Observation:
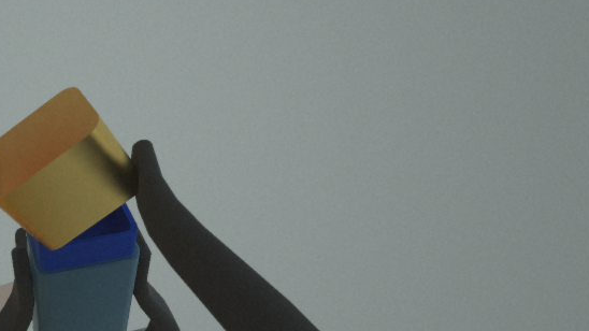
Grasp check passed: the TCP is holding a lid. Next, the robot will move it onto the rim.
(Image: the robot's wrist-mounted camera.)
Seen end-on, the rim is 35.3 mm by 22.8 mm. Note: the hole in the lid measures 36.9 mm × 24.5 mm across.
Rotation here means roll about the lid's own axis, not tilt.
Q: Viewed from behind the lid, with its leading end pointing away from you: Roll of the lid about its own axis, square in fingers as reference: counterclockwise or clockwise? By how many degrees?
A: 20 degrees counterclockwise
